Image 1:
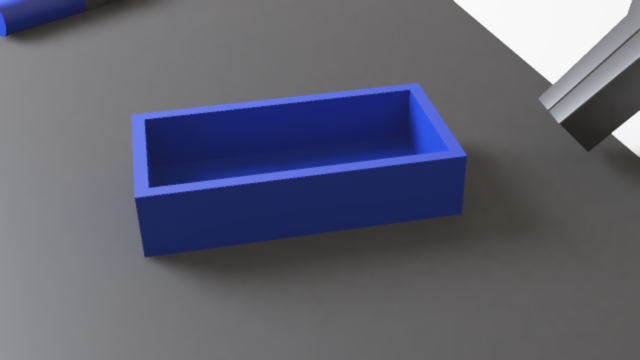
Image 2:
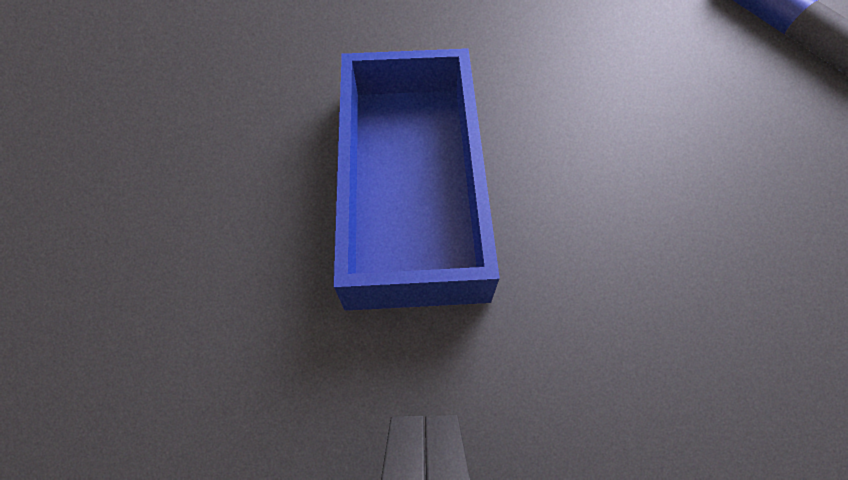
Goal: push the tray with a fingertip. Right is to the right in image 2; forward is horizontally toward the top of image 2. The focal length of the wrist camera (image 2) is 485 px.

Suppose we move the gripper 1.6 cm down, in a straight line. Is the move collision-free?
No

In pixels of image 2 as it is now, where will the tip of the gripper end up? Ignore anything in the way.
(425, 446)

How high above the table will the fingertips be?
-0.3 cm

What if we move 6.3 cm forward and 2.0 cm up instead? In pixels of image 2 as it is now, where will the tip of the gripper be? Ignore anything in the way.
(424, 204)
